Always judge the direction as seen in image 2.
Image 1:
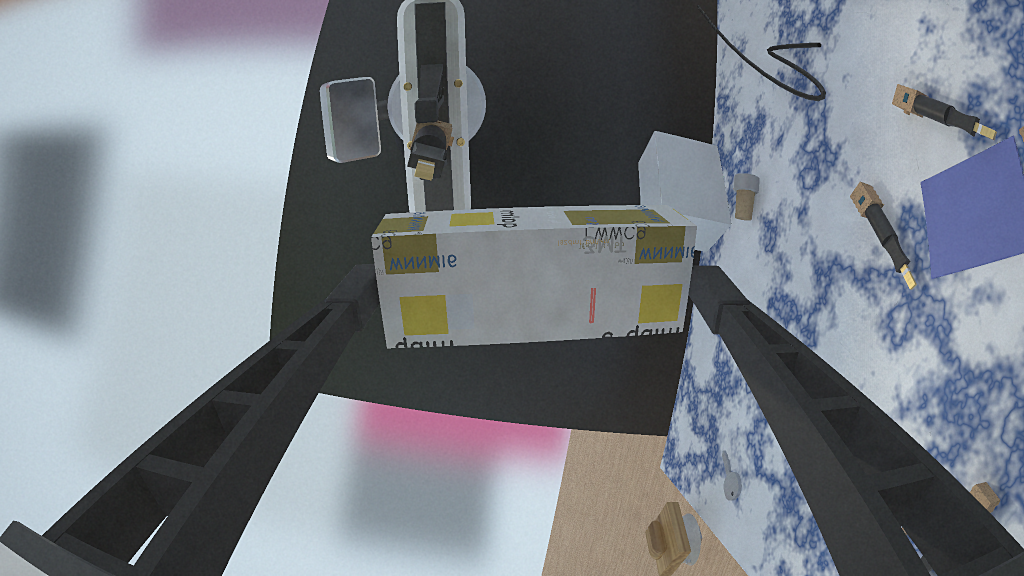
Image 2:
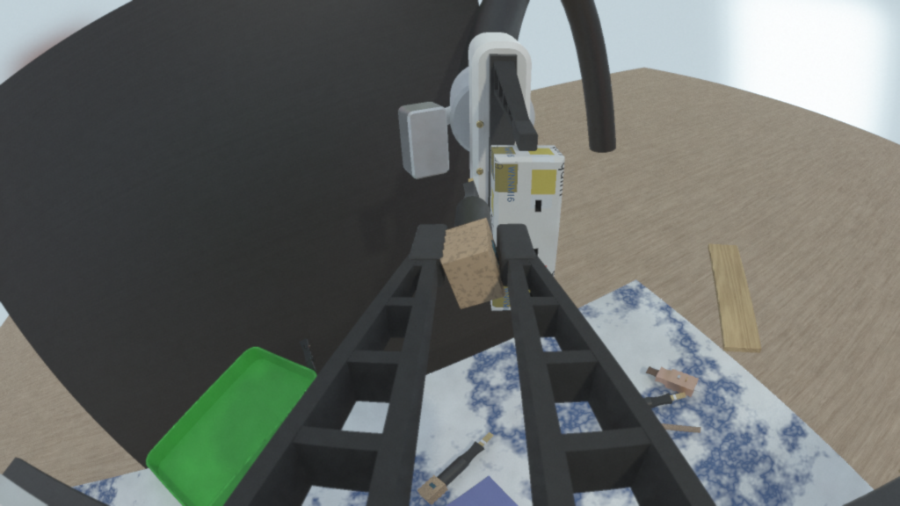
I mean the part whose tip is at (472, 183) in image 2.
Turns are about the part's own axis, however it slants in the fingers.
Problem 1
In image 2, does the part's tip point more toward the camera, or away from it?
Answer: away
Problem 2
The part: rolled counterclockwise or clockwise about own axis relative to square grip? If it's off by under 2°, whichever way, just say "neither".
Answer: counterclockwise
